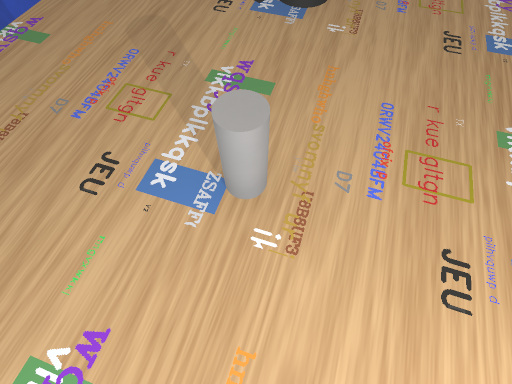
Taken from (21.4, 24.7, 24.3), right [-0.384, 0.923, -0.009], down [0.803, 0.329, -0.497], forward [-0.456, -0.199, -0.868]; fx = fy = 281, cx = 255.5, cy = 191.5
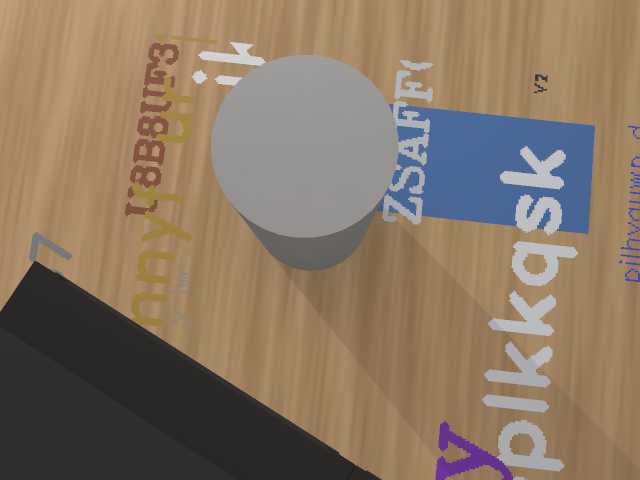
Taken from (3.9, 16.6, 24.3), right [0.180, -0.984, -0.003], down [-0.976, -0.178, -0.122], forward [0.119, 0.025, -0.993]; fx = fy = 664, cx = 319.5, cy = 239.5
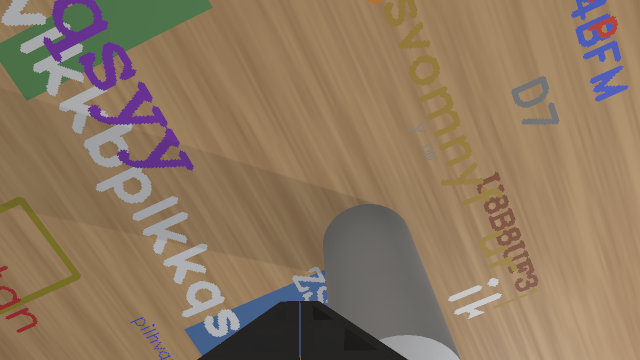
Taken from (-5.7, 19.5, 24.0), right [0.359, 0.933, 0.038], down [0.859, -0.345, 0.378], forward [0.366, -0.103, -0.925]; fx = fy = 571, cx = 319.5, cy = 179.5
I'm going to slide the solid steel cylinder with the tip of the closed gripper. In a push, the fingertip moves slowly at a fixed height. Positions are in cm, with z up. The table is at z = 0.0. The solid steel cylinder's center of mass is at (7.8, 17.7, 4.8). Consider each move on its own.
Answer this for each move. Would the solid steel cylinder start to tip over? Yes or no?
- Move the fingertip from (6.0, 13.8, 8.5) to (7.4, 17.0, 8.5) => Yes
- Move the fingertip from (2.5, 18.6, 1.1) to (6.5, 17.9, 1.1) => No
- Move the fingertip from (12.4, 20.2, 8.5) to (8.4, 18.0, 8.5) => Yes
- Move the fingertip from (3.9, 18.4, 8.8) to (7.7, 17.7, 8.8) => Yes
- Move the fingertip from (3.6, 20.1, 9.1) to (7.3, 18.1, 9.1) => Yes
